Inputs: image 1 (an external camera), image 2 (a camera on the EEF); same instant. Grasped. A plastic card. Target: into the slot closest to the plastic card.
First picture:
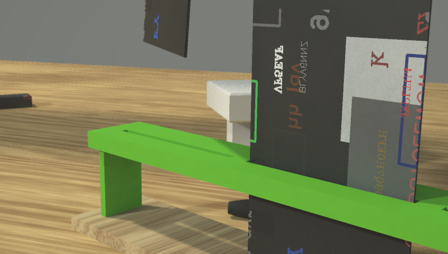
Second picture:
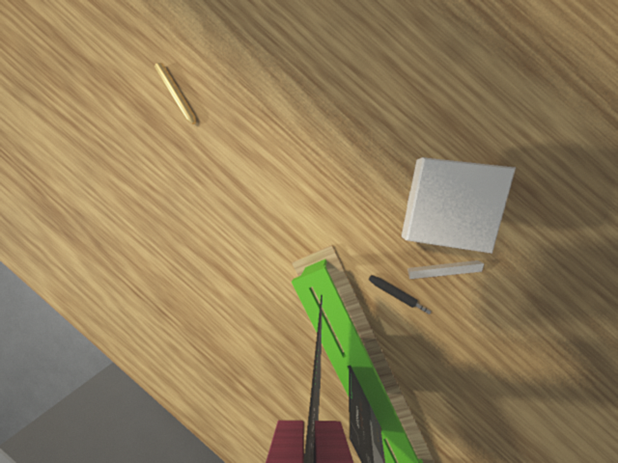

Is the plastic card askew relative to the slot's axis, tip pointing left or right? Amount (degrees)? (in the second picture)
3.7 deg left

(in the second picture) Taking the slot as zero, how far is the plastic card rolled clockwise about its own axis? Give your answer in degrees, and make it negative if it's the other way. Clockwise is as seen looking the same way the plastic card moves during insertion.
26.5

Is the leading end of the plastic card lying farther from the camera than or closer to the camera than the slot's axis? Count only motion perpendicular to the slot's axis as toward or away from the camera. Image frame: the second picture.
Closer

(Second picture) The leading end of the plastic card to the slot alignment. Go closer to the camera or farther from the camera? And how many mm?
8 mm farther

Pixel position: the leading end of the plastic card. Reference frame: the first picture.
[162, 48]

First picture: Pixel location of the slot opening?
[173, 142]

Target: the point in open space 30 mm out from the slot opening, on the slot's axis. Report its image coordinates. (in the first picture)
[173, 57]

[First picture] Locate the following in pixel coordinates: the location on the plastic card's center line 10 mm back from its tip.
[164, 20]

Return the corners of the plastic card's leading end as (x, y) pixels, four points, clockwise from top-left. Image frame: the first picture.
[144, 41], [146, 42], [185, 57], [182, 57]

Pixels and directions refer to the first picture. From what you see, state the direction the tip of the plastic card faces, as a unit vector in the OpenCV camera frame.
[-0.08, 0.97, 0.21]

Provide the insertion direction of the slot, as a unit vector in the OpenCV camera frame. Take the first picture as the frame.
[-0.01, 0.98, 0.21]

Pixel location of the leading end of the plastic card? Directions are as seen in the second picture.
[320, 339]

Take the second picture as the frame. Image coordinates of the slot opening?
[327, 322]

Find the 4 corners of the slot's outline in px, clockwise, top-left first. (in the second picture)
[308, 287], [312, 286], [346, 356], [343, 357]

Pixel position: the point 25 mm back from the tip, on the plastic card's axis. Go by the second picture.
[318, 373]

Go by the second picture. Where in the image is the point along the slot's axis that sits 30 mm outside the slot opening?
[323, 350]

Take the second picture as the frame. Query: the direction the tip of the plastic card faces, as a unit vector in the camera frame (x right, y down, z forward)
[0.09, -0.19, 0.98]

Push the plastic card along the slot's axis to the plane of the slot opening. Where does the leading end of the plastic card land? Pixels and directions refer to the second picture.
[325, 311]

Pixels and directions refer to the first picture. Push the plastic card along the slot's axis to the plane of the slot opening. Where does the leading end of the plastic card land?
[163, 137]

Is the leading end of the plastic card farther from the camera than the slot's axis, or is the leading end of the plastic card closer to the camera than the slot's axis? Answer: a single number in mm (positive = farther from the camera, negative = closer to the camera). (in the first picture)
7

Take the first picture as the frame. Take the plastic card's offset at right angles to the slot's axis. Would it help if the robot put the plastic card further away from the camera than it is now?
No
